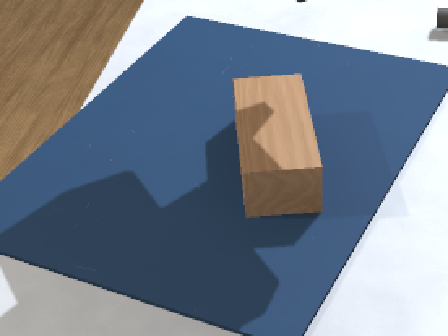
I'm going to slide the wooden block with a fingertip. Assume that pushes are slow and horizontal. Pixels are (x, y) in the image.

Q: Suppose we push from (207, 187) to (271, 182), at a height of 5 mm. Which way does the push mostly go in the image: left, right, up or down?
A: right

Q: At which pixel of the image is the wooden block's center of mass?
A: (275, 141)

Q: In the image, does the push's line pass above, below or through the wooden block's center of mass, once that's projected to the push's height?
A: Below it

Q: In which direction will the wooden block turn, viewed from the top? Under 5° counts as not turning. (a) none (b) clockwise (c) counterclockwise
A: c
